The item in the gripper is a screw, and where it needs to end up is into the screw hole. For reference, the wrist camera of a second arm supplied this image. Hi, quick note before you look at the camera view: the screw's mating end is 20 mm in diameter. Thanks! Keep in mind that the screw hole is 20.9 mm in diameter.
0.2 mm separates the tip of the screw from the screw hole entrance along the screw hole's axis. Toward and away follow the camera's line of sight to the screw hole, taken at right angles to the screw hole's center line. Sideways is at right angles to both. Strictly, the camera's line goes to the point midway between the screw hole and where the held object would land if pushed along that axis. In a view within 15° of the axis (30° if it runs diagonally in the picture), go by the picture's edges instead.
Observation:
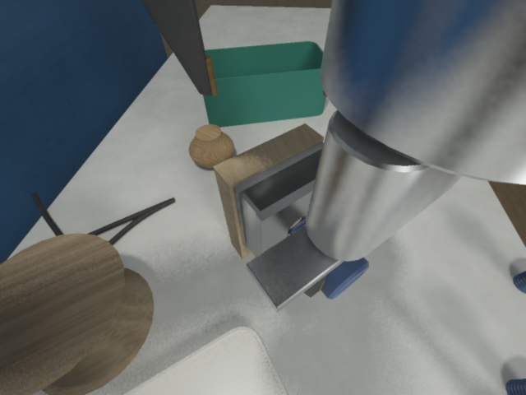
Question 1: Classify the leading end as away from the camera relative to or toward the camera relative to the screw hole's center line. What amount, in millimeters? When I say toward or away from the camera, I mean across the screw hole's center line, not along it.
Hard to tell from this view: probably between 4.0 mm toward and 6.0 mm away. A closer look or another angle would help.
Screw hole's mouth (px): (299, 226)
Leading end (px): (299, 226)
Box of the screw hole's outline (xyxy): [289, 217, 309, 235]
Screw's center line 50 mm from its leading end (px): (345, 277)
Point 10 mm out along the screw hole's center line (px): (307, 235)
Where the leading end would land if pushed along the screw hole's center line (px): (299, 226)
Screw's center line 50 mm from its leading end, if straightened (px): (345, 277)
